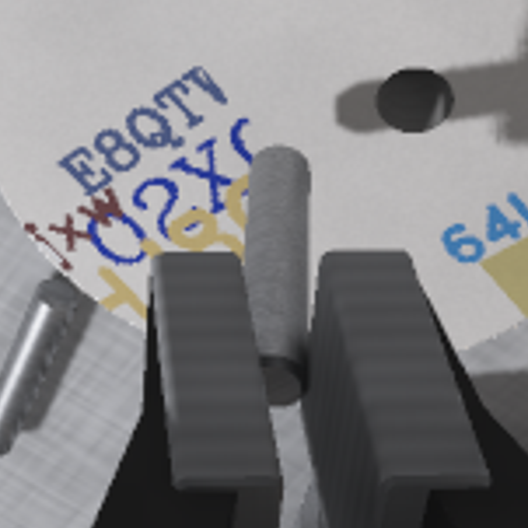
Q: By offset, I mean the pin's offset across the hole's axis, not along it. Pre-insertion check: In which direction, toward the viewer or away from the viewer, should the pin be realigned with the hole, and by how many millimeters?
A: Toward the viewer, 2 mm

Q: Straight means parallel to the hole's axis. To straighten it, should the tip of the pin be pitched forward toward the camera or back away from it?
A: The tip should be pitched back away from the camera.

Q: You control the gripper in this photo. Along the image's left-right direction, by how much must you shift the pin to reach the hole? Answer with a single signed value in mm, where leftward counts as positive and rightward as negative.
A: -17 mm

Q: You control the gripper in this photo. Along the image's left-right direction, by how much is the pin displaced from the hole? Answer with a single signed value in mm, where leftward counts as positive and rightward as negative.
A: +17 mm

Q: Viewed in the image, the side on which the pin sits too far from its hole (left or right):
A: Left
